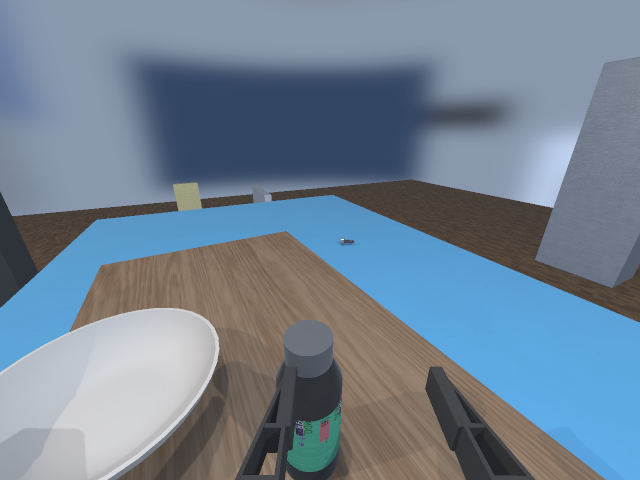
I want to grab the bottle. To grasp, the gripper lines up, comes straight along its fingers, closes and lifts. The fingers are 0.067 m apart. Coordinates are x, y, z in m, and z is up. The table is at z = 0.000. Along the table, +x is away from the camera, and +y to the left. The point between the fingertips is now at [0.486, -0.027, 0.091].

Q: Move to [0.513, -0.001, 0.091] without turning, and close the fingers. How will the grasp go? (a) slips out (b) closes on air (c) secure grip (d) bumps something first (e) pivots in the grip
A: c
